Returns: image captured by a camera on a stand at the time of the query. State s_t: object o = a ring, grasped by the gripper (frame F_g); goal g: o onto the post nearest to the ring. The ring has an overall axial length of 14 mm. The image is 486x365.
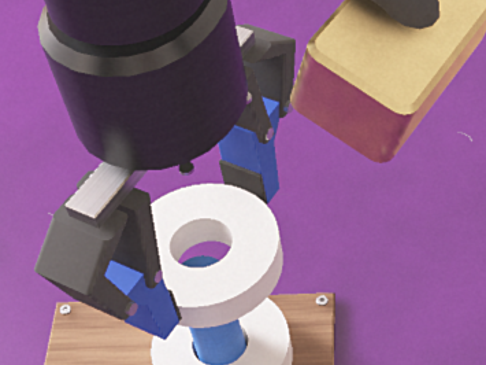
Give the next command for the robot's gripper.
Move the ring 0.42 cm left and 0.13 cm toward the camera. Then guide it straight on.
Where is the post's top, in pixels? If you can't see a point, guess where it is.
(199, 276)
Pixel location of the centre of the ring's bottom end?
(207, 265)
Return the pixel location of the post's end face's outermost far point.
(193, 256)
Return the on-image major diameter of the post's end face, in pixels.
54 px
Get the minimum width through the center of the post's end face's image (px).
42 px
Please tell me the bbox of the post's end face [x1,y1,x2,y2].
[173, 255, 226, 298]
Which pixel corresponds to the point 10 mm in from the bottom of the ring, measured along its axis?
(202, 249)
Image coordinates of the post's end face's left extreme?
(173, 284)
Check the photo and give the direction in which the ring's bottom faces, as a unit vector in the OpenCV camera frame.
[0.09, 0.57, 0.81]
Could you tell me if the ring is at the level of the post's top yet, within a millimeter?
No
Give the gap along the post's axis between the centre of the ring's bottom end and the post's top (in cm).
0.37 cm
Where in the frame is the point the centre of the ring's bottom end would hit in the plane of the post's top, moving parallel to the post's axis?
(209, 271)
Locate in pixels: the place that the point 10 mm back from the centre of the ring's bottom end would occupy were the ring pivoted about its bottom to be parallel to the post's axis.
(202, 249)
